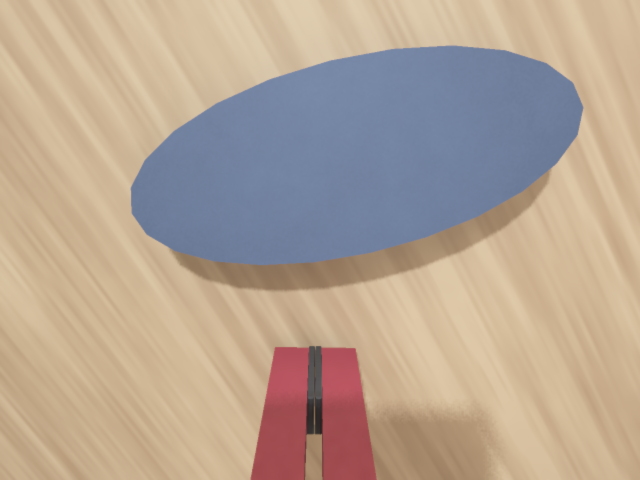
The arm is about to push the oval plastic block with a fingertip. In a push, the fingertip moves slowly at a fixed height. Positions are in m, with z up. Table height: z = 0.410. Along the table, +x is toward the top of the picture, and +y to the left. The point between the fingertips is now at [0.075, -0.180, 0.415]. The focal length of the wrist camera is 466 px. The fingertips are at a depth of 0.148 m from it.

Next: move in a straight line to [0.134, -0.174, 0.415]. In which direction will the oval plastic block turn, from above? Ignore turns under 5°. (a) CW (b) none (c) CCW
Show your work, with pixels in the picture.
The push goes from [315, 361] to [293, 177].
In the picture, it goes mostly up.
The center of mass is at [348, 158].
The push's line passes left of the center of mass.
Pushing up, left of the center of mass, turns it clockwise.
Answer: a
